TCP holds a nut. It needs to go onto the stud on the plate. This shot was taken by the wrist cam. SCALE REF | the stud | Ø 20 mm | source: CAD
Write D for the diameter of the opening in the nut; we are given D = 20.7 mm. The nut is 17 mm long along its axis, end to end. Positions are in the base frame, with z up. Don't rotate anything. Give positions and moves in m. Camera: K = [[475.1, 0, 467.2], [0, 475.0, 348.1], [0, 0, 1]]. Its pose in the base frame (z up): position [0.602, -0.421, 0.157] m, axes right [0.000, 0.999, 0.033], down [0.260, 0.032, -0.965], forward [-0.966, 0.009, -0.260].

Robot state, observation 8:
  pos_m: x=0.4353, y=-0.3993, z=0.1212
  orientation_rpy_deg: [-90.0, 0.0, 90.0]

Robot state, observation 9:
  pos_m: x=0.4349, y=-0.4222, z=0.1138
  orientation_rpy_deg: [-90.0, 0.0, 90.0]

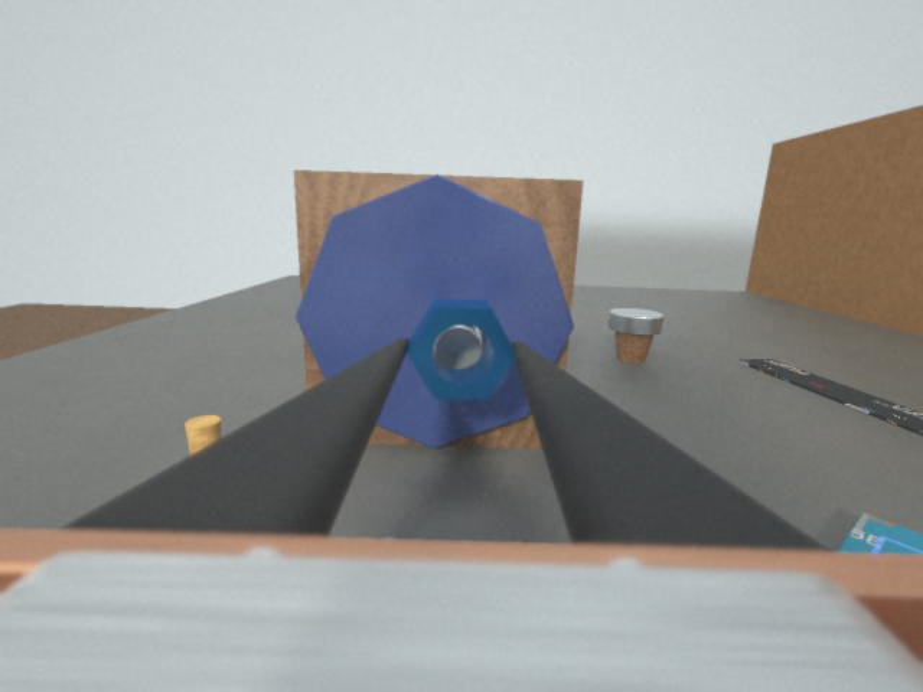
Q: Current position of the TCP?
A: x=0.4349, y=-0.4222, z=0.1138

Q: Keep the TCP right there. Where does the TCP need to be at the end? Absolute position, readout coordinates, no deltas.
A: x=0.4349, y=-0.4222, z=0.1138
